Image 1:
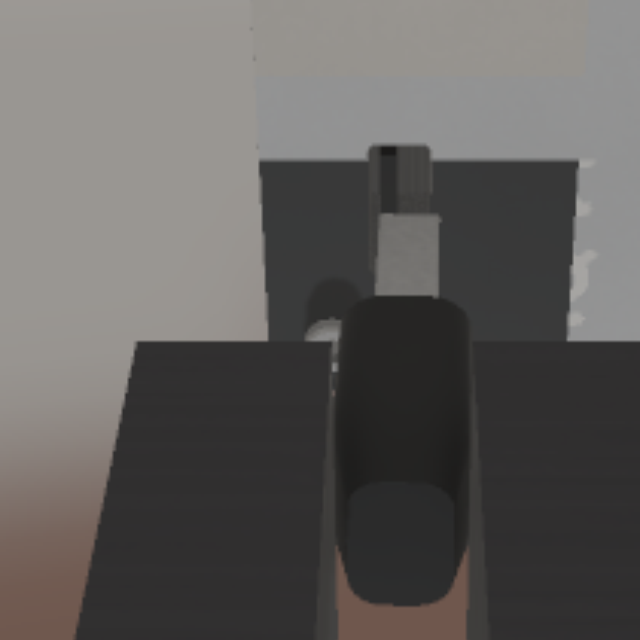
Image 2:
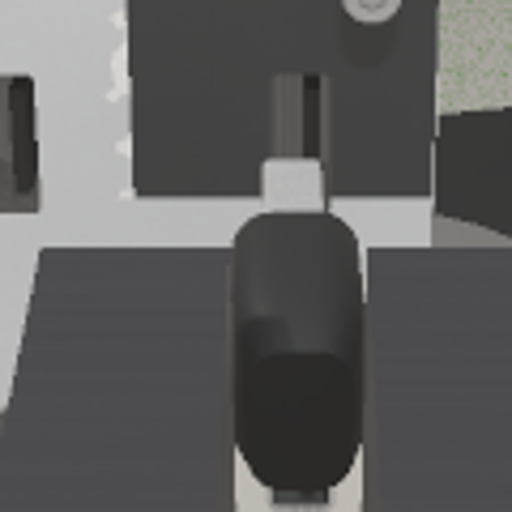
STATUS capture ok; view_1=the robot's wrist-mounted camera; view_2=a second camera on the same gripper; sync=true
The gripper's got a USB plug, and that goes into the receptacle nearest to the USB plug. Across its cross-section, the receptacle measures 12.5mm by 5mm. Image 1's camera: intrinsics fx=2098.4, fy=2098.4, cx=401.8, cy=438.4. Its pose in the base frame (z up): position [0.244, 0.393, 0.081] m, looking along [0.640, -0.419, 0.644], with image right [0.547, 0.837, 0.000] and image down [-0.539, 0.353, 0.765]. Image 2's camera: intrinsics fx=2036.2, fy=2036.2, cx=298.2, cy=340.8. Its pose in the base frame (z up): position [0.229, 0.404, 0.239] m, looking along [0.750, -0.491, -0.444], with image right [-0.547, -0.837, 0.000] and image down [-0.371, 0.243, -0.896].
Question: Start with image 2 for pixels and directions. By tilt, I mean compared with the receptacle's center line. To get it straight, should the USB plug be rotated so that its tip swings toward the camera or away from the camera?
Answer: Away from the camera
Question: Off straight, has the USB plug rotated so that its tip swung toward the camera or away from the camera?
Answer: Toward the camera
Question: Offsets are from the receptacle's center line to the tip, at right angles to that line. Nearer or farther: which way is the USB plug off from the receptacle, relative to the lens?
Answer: Farther
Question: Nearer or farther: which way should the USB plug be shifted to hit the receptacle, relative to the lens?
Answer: Nearer
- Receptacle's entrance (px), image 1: (399, 210)
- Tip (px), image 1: (409, 279)
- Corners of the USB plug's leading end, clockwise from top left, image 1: (379, 212), (439, 212), (437, 343), (380, 342)
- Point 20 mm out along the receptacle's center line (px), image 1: (399, 361)
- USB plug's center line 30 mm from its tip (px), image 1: (400, 538)
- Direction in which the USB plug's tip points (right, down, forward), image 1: [0.02, -0.62, 0.78]
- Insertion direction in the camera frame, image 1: [0.00, -0.64, 0.76]
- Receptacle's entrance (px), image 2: (301, 145)
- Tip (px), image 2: (291, 229)
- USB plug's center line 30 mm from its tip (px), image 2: (300, 417)
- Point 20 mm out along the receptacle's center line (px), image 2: (301, 239)
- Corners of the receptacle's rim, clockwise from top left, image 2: (271, 75), (331, 75), (330, 213), (272, 213)
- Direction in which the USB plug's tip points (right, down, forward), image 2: [-0.02, -0.47, 0.88]
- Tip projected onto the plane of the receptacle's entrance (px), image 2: (292, 170)
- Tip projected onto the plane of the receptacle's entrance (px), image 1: (408, 187)
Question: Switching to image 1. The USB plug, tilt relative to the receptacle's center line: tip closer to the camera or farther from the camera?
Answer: Farther
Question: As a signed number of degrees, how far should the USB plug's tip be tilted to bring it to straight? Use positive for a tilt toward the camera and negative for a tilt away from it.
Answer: +2°
